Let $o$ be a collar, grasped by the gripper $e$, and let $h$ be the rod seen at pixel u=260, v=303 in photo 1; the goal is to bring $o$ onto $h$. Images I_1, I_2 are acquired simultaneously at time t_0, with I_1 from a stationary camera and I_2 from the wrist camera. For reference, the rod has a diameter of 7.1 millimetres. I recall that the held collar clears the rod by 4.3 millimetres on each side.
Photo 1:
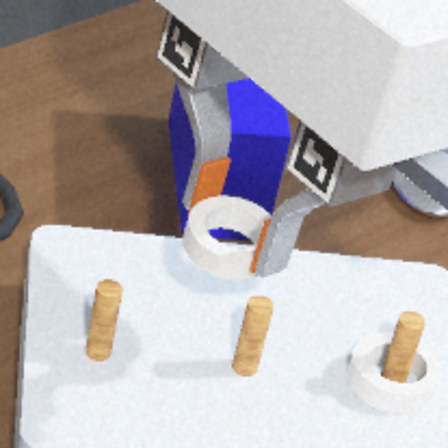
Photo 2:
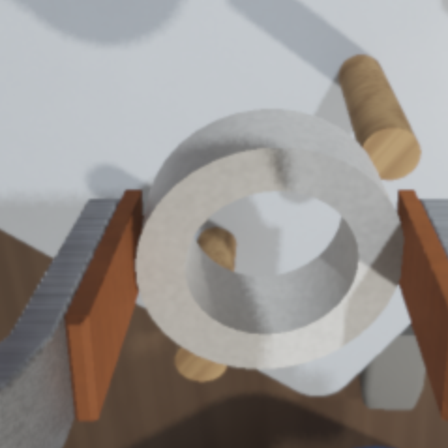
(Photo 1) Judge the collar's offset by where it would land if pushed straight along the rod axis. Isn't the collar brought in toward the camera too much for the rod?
No
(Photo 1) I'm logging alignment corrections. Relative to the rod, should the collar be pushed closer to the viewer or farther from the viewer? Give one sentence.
It should be pushed closer to the viewer.
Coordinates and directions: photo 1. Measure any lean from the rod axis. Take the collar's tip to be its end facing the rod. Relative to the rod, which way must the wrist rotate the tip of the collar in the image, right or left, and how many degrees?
Right, 4 degrees
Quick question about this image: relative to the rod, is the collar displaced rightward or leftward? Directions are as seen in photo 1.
It's displaced leftward.
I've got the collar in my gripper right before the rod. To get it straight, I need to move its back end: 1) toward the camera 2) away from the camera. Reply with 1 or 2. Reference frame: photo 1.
2
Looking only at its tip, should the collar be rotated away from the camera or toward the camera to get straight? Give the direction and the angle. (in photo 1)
Toward the camera, 3°
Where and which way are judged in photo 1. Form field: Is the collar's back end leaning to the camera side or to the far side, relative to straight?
The back end leans 3° to the camera side.
